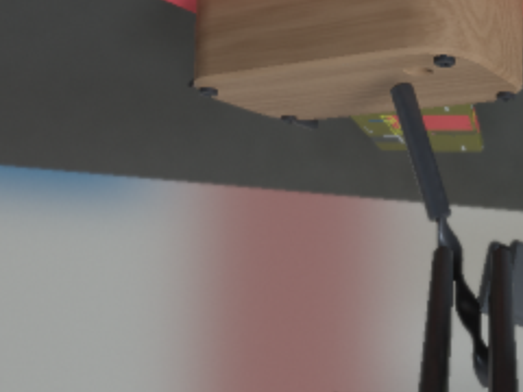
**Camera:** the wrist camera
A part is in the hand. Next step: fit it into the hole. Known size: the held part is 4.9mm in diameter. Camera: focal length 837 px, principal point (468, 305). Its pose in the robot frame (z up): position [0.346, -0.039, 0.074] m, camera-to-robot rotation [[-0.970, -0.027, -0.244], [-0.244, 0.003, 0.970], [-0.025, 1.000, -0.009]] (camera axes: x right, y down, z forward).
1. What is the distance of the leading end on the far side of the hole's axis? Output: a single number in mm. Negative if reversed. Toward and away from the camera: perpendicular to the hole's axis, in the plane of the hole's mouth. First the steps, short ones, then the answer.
Leading end at (400, 86), hole at (418, 71)
Gap along the axis ≈ 1.9 mm
Pushed straight in, it lands at (400, 76)
Its miss has a component of 6.5 px away from the camera
Scale that way ≈ 1.42 px/mm
Offset = 6.5 / 1.42 = 4.6 mm
Final answer: +4.6
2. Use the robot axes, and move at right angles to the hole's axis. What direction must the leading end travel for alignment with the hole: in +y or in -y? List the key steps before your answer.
Move right ≈ 3.4 mm, along [-0.99, -0.17, 0.00]
Move away from the camera ≈ -4.6 mm, along [-0.17, 0.99, 0.00]
y: 3.4 × -0.17 + -4.6 × 0.99 = -5.1 mm
Final answer: -y
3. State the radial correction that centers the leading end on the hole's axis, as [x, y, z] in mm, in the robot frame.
[-2.6, -5.1, 0.0]
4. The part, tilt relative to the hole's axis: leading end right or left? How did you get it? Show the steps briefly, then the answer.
Leading end at (400, 86)
50 mm back along its center line: (472, 323)
If it were straight, that would be at (394, 334)
The difference has a component of 77.0 px right
At about 5.04 px/mm, that's 77.0 / 5.04 = 15.3 mm
Its tail end leans asin(15.3 / 50) = 18° that way, so its leading end points left
Final answer: Left
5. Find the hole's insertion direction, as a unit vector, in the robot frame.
[0.00, 0.00, -1.00]
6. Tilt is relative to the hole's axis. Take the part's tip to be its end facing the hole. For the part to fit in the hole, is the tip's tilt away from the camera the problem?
Yes
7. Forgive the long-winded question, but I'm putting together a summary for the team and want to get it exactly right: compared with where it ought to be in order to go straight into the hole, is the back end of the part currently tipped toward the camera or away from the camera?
Toward
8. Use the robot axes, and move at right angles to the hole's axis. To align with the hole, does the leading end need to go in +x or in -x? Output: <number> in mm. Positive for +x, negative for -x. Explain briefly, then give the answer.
Move right ≈ 3.4 mm, along [-0.99, -0.17, 0.00]
Move away from the camera ≈ -4.6 mm, along [-0.17, 0.99, 0.00]
x: 3.4 × -0.99 + -4.6 × -0.17 = -2.6 mm
Final answer: -2.6
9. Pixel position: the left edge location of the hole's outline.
(405, 70)
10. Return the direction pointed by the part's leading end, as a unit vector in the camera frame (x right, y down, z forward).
[-0.29, -0.95, 0.08]
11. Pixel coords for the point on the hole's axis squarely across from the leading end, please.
(418, 81)
